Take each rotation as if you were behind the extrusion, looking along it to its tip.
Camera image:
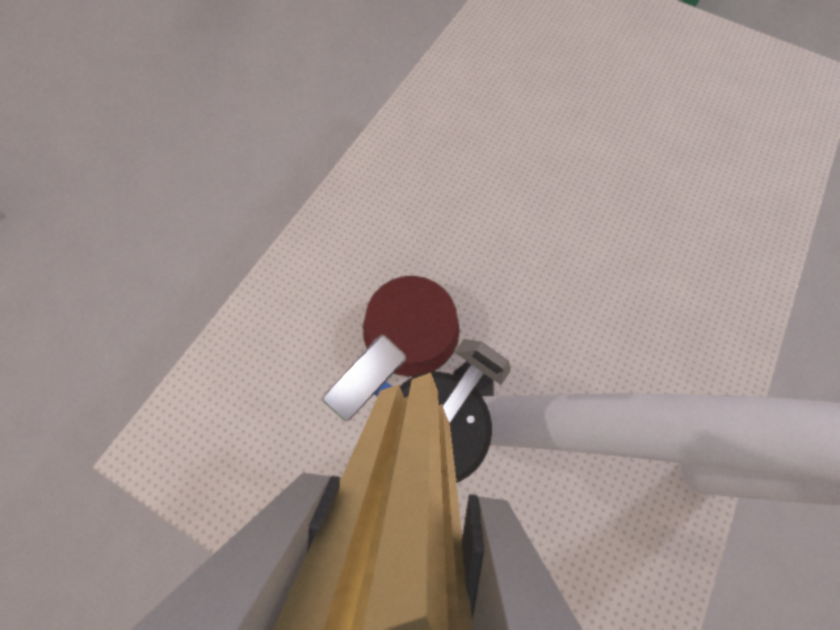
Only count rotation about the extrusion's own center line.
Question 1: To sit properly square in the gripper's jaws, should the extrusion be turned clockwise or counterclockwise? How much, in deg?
27° clockwise

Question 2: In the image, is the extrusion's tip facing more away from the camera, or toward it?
Away
